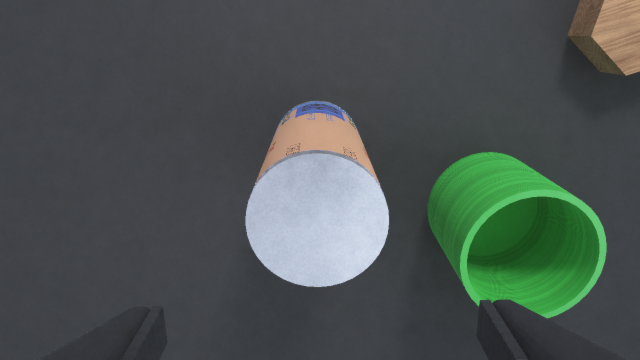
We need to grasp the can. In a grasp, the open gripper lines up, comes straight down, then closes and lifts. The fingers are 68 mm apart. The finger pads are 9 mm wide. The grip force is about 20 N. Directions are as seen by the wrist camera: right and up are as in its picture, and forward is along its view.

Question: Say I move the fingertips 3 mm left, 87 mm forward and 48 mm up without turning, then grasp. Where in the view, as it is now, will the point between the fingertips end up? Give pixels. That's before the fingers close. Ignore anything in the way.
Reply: (314, 137)

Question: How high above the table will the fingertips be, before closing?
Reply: 111 mm

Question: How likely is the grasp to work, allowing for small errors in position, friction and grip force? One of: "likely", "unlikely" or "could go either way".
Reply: unlikely

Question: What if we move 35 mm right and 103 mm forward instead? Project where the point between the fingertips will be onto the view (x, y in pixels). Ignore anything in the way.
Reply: (401, 251)

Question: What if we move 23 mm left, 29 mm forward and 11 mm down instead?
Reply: (240, 330)

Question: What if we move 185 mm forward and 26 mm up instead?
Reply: (320, 188)

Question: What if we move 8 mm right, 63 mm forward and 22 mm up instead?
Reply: (342, 206)

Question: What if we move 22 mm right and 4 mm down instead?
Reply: (423, 339)

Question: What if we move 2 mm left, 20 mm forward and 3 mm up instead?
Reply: (312, 287)

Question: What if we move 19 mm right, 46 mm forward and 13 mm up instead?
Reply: (382, 237)
